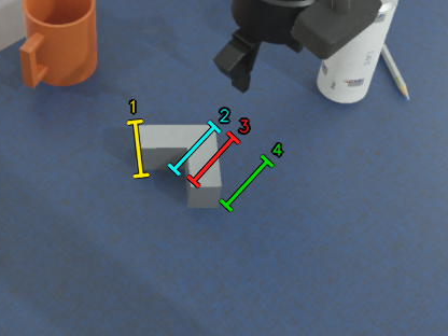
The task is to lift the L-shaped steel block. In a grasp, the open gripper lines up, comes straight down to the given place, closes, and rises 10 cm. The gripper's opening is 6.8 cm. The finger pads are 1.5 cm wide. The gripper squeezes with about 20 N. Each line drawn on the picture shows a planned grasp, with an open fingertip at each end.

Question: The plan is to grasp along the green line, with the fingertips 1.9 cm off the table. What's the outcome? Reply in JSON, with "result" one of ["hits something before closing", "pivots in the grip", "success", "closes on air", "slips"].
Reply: {"result": "closes on air"}
